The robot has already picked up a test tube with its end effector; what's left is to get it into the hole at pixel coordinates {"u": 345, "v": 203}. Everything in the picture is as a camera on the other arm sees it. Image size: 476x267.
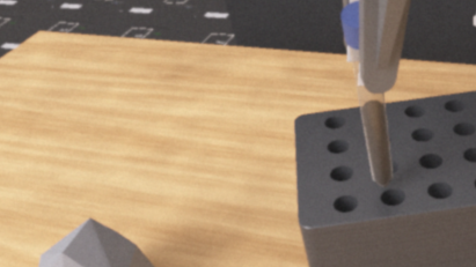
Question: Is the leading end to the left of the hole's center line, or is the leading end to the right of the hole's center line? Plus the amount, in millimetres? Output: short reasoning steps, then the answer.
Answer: Leading end at (384, 185), hole at (345, 203)
Gap along the axis ≈ 1.0 mm
Pushed straight in, it lands at (384, 186)
Its miss has a component of 40.1 px to the right
Scale that way ≈ 2.38 px/mm
Offset = 40.1 / 2.38 = 16.8 mm
=> Right, 16.8 mm

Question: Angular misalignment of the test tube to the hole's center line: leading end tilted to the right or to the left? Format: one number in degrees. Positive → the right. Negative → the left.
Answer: 2

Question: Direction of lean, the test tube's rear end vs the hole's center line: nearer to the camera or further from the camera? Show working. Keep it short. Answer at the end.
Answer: If it were straight, the test tube would be seen about 49° from end-on
It's seen about 30° from end-on
Its rear end leans 49 - 30 = 19° nearer to the camera, so its leading end points further from the camera
=> Nearer

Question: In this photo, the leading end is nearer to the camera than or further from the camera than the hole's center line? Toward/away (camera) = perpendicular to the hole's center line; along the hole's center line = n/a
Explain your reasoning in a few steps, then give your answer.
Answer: Leading end at (384, 185), hole at (345, 203)
Gap along the axis ≈ 1.0 mm
Pushed straight in, it lands at (384, 186)
Its miss has a component of 12.3 px further from the camera
Scale that way ≈ 1.59 px/mm
Offset = 12.3 / 1.59 = 7.7 mm
=> Further

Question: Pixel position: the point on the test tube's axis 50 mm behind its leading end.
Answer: (373, 114)

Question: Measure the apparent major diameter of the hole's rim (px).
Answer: 25 px

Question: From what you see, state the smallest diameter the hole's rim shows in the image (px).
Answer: 17 px

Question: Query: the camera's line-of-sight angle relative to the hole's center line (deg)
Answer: 47°

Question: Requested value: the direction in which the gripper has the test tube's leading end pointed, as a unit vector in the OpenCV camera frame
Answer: [0.10, 0.46, 0.88]

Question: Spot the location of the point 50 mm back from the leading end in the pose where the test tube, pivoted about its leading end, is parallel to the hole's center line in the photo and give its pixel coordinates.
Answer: (375, 82)
